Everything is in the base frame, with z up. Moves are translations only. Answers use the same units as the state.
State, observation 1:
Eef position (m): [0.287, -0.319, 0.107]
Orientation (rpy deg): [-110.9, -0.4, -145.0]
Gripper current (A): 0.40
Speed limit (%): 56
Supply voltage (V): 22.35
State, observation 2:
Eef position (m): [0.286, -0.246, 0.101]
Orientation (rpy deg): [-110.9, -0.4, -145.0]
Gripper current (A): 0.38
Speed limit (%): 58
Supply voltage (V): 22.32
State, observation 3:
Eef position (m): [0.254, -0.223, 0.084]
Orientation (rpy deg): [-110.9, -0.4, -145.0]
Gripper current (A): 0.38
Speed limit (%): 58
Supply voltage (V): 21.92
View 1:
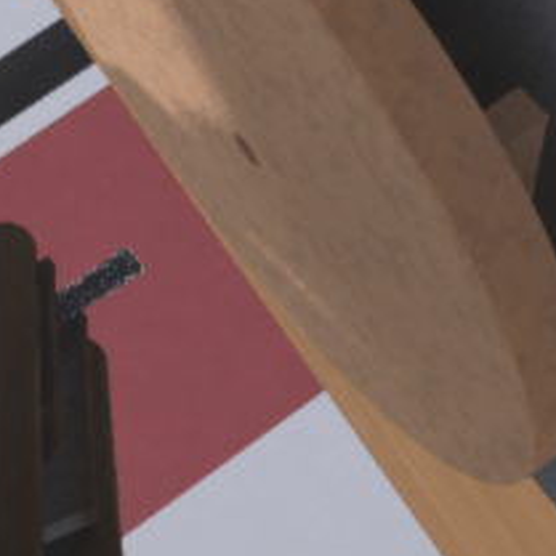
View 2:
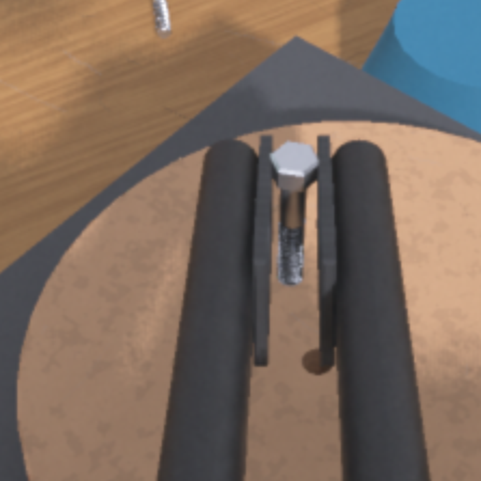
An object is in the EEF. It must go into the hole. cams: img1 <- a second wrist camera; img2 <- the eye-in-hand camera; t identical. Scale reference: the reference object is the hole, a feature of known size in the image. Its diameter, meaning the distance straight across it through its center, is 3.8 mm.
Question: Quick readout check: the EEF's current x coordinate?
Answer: 0.254 m

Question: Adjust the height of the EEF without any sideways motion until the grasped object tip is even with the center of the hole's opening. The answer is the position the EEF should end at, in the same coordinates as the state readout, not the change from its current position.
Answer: [0.254, -0.223, 0.070]
